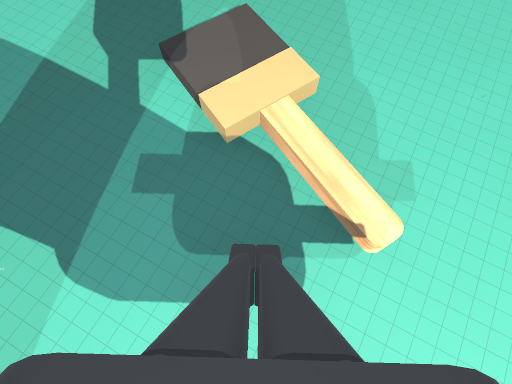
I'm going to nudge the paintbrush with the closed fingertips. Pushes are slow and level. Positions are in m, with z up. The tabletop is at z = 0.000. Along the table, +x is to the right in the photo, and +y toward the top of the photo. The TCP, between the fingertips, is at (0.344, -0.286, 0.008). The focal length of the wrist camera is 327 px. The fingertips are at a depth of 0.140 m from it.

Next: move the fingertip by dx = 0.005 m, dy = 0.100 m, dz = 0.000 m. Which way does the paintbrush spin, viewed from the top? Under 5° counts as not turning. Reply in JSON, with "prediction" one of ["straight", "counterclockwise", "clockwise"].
{"prediction": "straight"}

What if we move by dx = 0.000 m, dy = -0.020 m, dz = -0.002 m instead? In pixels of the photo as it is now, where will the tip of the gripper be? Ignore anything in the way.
(255, 311)

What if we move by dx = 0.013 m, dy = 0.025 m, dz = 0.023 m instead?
(287, 187)

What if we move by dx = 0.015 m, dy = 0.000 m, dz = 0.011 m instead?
(293, 256)
